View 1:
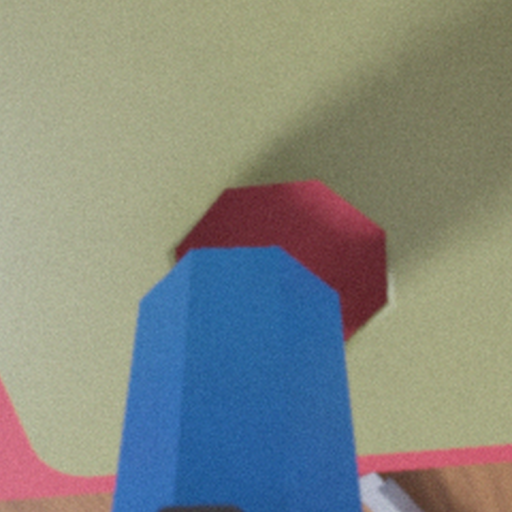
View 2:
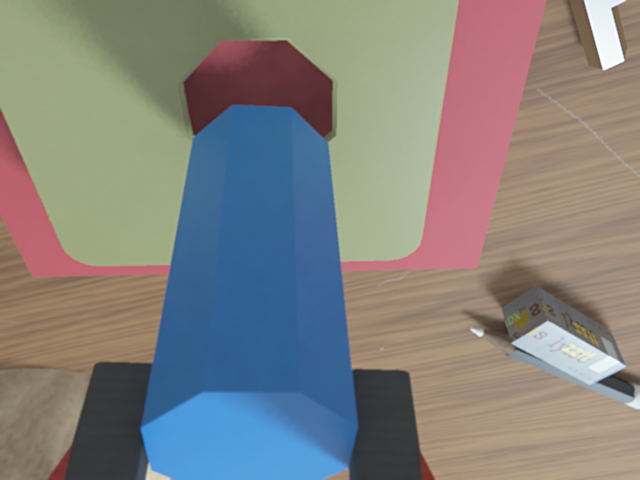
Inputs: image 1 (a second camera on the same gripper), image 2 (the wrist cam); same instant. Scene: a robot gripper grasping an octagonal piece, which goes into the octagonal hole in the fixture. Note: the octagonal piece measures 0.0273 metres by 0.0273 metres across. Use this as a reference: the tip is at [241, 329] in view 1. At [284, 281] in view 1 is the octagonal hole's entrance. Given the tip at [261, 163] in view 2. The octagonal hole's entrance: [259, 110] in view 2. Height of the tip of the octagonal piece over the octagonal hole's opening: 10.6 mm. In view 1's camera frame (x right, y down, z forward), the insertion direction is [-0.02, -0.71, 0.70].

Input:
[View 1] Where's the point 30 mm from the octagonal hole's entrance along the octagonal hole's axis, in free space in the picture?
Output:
[282, 418]

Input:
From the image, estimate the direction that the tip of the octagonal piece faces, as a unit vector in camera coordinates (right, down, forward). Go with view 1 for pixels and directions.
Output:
[-0.06, -0.73, 0.68]

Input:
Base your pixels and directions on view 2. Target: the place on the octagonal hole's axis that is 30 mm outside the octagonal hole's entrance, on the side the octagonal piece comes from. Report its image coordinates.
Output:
[251, 204]

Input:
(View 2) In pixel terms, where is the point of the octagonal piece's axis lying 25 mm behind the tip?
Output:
[258, 246]

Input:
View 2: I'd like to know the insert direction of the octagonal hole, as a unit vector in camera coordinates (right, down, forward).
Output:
[-0.02, -0.71, 0.70]

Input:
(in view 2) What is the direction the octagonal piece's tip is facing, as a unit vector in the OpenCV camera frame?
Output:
[-0.05, -0.69, 0.72]

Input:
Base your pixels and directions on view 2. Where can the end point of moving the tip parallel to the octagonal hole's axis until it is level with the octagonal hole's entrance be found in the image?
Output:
[263, 133]

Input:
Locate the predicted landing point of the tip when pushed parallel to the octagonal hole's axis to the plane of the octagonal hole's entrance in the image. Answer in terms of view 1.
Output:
[244, 286]

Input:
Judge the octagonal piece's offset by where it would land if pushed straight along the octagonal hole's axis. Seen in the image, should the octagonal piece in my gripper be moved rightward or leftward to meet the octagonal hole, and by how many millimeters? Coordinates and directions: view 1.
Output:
Rightward, 5.9 mm

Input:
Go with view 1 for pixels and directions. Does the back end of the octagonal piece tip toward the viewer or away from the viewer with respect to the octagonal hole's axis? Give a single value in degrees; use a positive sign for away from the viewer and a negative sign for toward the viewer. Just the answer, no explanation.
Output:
1.5

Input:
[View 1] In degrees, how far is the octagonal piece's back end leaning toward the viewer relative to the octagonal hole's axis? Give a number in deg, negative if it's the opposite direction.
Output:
-1.5

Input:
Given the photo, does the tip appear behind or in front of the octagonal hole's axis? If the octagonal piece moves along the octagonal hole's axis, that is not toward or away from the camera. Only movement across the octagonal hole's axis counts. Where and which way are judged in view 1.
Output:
behind

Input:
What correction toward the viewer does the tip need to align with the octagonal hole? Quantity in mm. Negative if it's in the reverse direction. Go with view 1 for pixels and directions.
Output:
1.3

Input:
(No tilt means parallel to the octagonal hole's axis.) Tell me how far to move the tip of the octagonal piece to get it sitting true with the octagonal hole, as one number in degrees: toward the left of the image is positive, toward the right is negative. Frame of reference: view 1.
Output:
-2.1°

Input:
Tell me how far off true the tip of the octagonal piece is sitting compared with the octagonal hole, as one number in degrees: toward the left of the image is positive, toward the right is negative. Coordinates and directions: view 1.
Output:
2.1°
